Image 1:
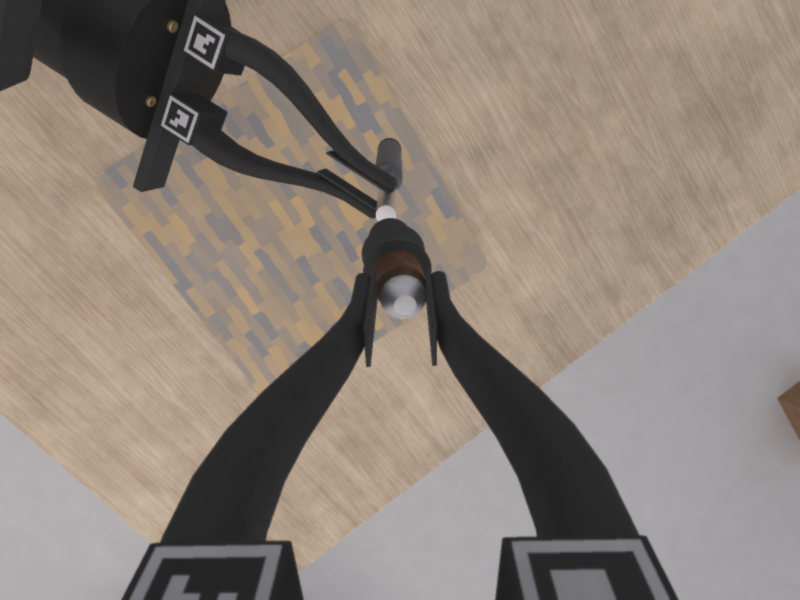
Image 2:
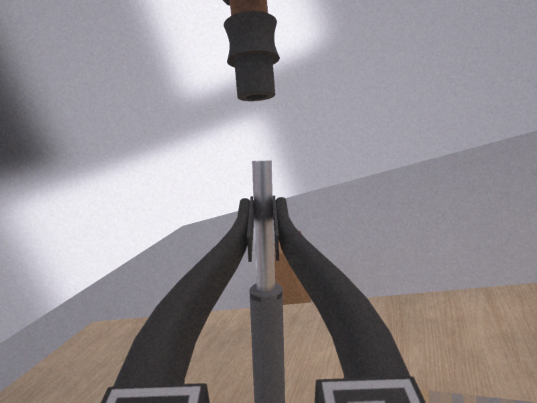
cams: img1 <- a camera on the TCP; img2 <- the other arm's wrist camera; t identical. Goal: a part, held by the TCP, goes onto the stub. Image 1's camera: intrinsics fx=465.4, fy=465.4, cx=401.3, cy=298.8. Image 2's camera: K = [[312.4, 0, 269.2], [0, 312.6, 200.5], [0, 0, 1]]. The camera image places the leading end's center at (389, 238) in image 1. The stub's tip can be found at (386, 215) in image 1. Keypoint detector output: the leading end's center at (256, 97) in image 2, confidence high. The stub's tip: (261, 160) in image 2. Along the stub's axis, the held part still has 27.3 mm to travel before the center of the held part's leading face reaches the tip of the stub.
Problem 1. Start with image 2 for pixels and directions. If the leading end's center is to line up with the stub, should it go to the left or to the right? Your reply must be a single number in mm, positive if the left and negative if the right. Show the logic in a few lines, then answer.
Leading end at (256, 97), stub at (261, 160)
Gap along the axis ≈ 27.3 mm
Pushed straight on, it lands at (258, 160)
Its miss has a component of 3.0 px to the left
Scale that way ≈ 2.25 px/mm
Offset = 3.0 / 2.25 = 1.3 mm
So: -1.3

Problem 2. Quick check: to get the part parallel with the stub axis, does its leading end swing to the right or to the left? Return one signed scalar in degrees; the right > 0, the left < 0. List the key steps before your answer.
Leading end at (256, 97)
30 mm back along its center line: (250, 24)
If it were straight, that would be at (253, 21)
The difference has a component of 3.6 px to the left
At about 2.39 px/mm, that's 3.6 / 2.39 = 1.5 mm
Its back end leans asin(1.5 / 30) = 3° that way, so its leading end points to the right
So: -3

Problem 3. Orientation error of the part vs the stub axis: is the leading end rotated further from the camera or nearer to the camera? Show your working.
If it were straight, the part would be seen about 98° from end-on
It's seen about 103° from end-on
Its back end leans 103 - 98 = 5° further from the camera, so its leading end points nearer to the camera
So: Nearer

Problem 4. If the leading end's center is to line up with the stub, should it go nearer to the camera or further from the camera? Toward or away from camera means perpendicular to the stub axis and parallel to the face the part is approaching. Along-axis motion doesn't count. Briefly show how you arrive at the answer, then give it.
Image 2: leading end at (256, 97), stub at (261, 160)
Image 1: leading end at (389, 238), stub at (386, 215)
Let g be the gap along the axis, d the offset away from image 2's camera, and s the offset to the right in image 2
s ≈ -1.3 mm
In image 2 it looks 27.3 mm out along the axis: 1.0 g + 0.05 d = 27.3
In image 1 it looks 2.0 mm across the axis (right is positive): 0.91 d - 0.42 s = 2.0
Solving: g = 27.2 mm, d = 1.6 mm
So: Nearer
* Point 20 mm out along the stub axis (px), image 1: (385, 232)
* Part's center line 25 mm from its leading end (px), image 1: (396, 265)
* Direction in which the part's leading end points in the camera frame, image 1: [-0.11, -0.49, 0.87]
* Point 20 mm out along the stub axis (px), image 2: (260, 114)
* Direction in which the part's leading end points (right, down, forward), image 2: [0.08, 0.99, 0.10]
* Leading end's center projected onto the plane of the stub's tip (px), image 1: (390, 214)
